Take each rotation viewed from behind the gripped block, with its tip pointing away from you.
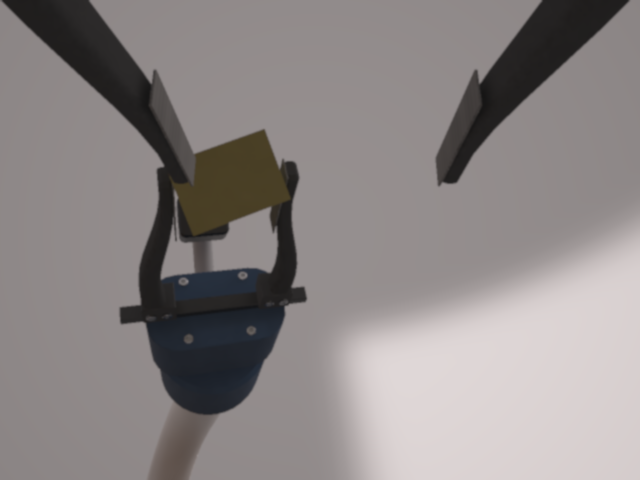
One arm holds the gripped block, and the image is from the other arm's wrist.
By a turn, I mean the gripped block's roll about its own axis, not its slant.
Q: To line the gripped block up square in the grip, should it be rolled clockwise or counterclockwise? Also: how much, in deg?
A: 17° counterclockwise
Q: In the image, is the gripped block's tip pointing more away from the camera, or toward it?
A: Toward
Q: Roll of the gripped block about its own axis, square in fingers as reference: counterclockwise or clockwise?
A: Clockwise
